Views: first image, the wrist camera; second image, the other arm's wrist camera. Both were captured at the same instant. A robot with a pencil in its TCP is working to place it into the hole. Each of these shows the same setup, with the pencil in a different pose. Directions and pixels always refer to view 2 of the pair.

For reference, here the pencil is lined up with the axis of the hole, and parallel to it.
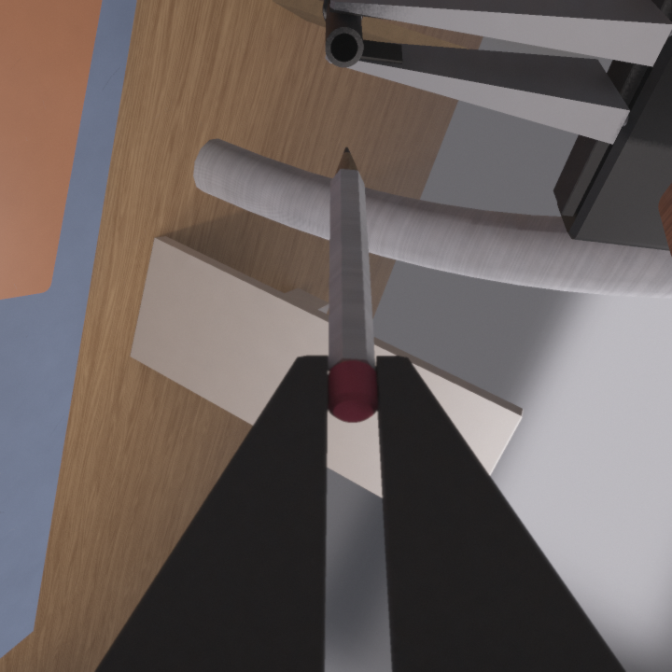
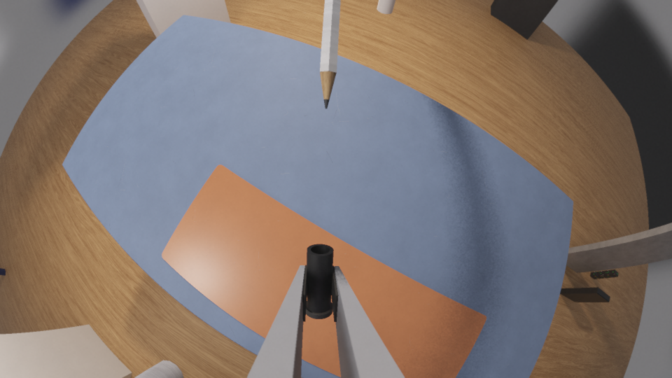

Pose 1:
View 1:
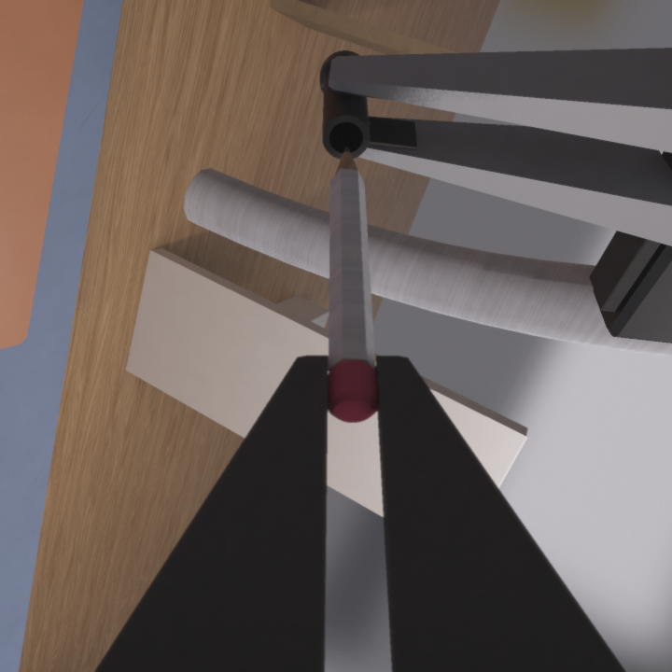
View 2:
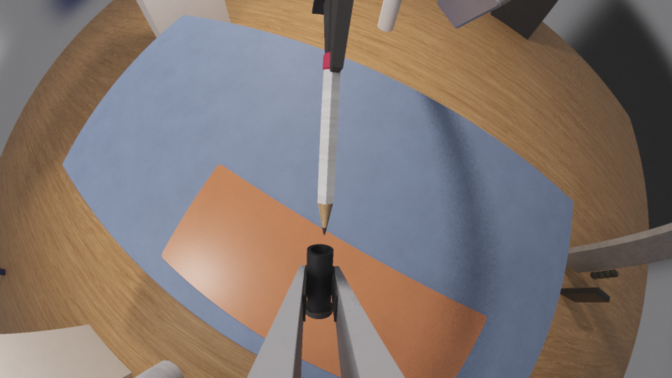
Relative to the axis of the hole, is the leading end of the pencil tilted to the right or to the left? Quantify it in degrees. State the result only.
0°
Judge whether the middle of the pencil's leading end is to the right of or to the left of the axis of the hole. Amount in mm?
1.7 mm right
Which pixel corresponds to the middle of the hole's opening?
[320, 249]
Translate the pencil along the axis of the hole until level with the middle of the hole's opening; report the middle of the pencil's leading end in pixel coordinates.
[323, 249]

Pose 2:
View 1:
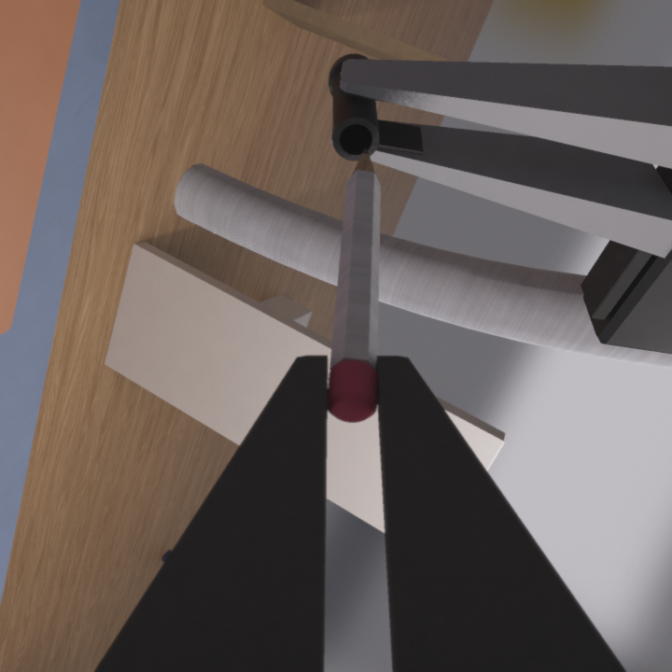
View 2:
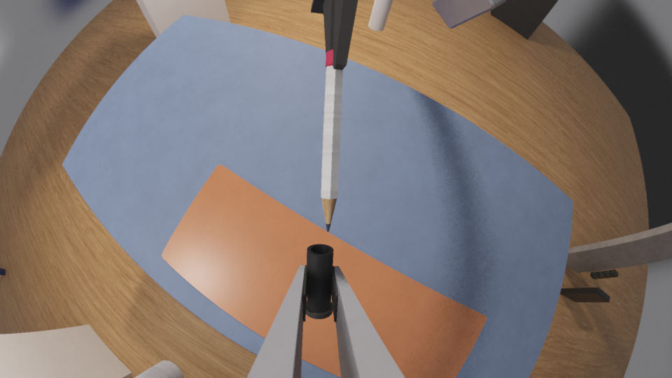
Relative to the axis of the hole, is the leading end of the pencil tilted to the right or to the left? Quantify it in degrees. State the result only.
0°
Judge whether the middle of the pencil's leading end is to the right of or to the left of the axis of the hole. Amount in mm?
3.5 mm right
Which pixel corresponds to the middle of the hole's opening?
[320, 249]
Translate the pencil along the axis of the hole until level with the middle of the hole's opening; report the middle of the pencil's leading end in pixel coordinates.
[327, 251]

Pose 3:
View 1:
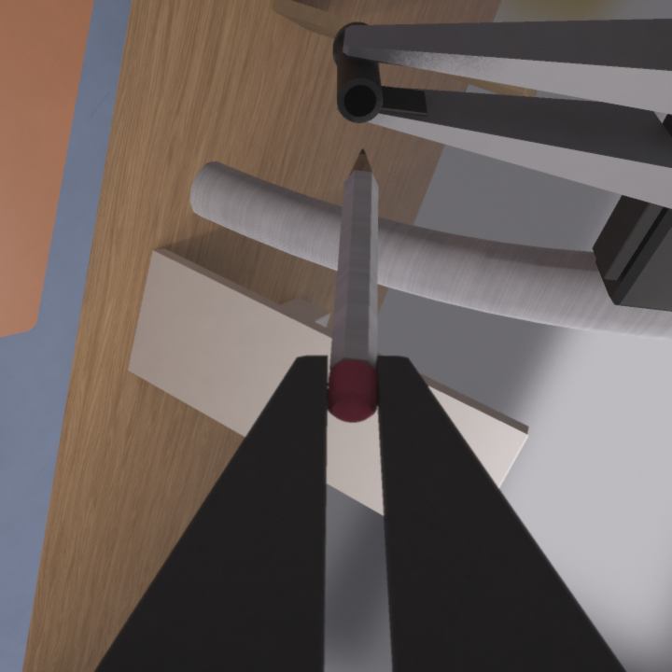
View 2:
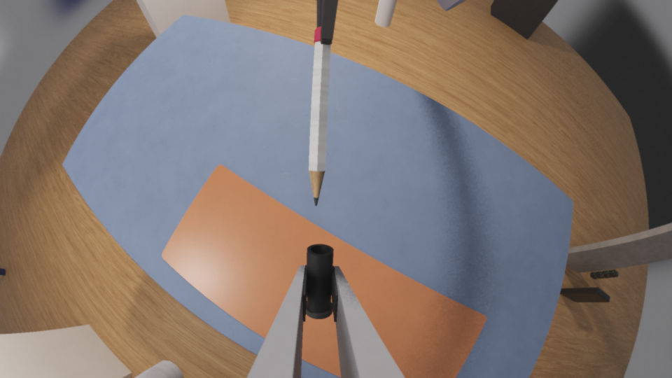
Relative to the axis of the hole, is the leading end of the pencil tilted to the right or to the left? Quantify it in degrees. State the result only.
0°
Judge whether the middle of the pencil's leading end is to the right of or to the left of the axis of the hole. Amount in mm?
2.8 mm left
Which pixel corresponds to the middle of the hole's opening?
[320, 249]
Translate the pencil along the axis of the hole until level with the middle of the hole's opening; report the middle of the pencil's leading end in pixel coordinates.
[314, 249]

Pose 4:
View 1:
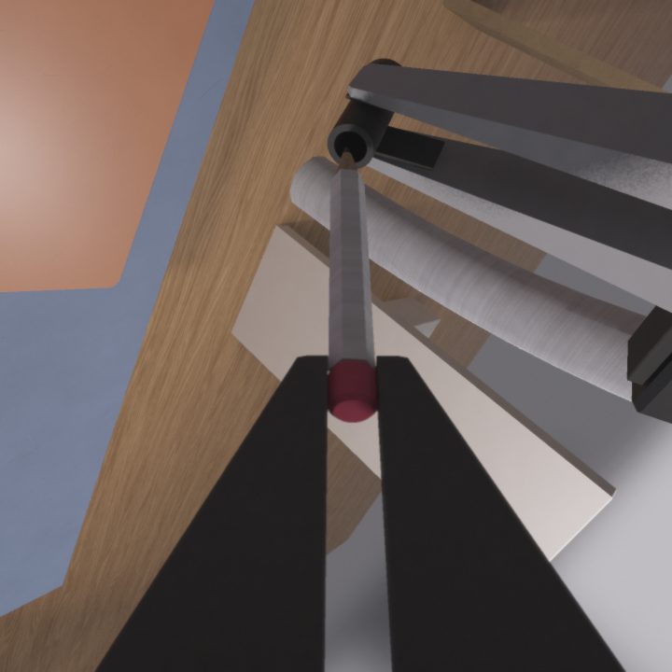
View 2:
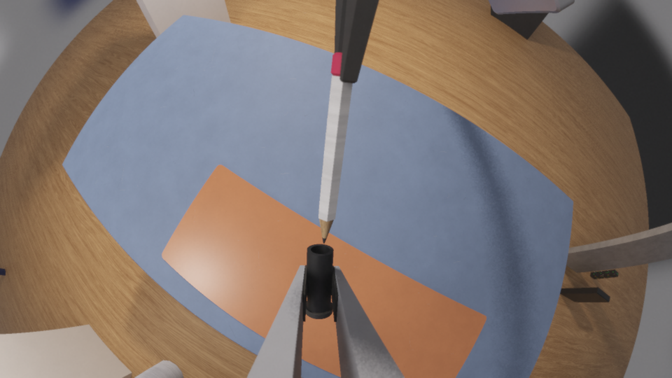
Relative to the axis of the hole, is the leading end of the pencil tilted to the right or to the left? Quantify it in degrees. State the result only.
3° left
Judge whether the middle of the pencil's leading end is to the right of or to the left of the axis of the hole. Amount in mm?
1.8 mm right
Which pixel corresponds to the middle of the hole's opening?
[320, 249]
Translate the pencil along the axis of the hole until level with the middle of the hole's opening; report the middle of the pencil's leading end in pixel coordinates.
[323, 249]
